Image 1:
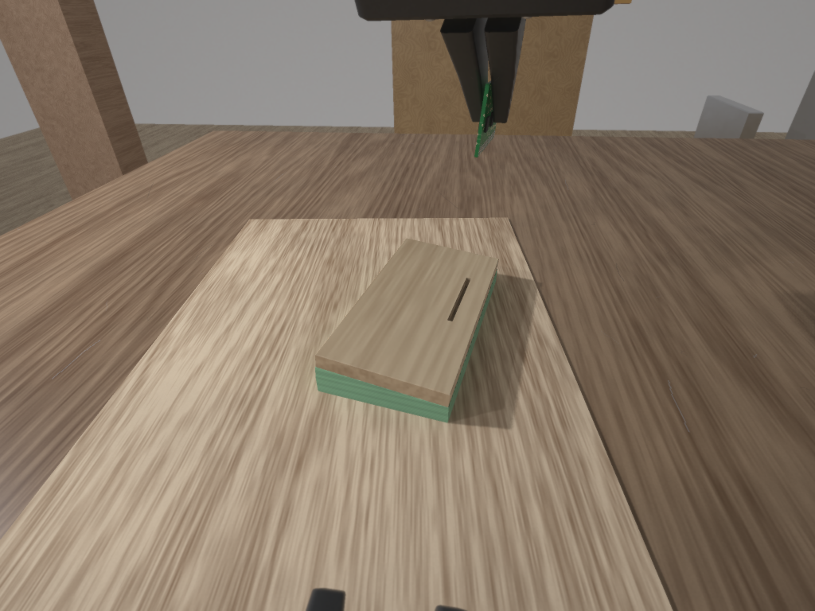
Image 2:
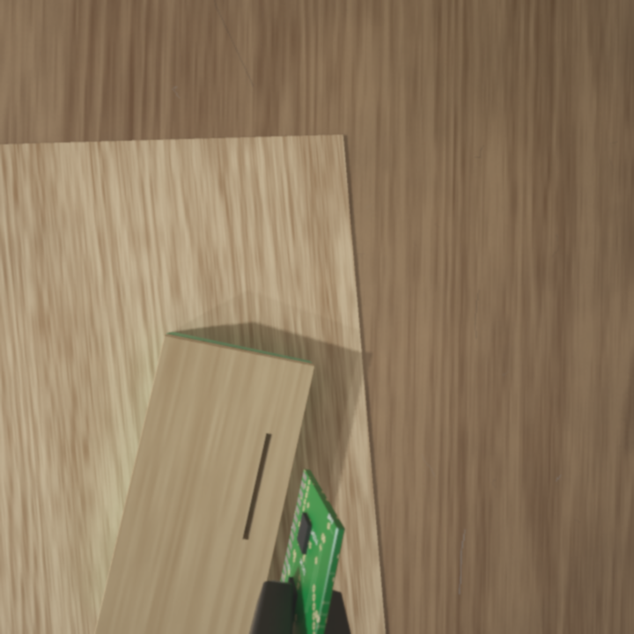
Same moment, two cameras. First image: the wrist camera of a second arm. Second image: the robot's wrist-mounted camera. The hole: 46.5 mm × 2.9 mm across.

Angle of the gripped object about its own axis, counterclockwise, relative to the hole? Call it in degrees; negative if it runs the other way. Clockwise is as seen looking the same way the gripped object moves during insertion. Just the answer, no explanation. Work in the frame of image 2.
0
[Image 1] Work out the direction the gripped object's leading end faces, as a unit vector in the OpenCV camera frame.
[-0.08, 0.83, 0.55]
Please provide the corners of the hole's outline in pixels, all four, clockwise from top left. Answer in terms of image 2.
(266, 433), (272, 434), (248, 539), (242, 539)
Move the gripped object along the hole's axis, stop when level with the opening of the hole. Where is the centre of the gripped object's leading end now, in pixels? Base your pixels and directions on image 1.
(461, 283)
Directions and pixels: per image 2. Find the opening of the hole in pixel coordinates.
(257, 486)
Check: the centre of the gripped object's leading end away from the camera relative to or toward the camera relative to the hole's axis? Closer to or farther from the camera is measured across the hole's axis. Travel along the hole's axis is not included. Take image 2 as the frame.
toward
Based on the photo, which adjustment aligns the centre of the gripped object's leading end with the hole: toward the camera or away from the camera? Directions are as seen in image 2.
away
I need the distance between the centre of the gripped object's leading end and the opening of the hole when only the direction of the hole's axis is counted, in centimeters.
8.03 cm
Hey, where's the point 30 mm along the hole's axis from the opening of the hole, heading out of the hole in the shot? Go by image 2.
(264, 521)
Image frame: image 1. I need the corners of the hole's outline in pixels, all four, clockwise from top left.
(466, 277), (471, 278), (452, 321), (447, 320)
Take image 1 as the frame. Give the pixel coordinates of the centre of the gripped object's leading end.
(484, 146)
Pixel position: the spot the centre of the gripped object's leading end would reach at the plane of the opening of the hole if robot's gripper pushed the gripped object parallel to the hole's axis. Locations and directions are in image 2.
(259, 450)
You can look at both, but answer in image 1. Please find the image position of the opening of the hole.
(459, 297)
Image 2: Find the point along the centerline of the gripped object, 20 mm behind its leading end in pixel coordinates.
(302, 620)
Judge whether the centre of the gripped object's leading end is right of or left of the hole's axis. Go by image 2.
right
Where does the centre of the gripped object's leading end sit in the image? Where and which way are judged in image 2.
(287, 562)
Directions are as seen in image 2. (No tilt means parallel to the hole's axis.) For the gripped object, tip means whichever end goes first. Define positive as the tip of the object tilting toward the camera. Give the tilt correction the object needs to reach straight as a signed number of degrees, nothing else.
2
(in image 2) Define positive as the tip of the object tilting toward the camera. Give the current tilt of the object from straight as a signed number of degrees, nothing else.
-2
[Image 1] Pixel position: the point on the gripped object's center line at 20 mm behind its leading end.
(492, 102)
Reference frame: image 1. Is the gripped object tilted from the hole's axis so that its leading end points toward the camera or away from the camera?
toward
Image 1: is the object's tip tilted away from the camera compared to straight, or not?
no
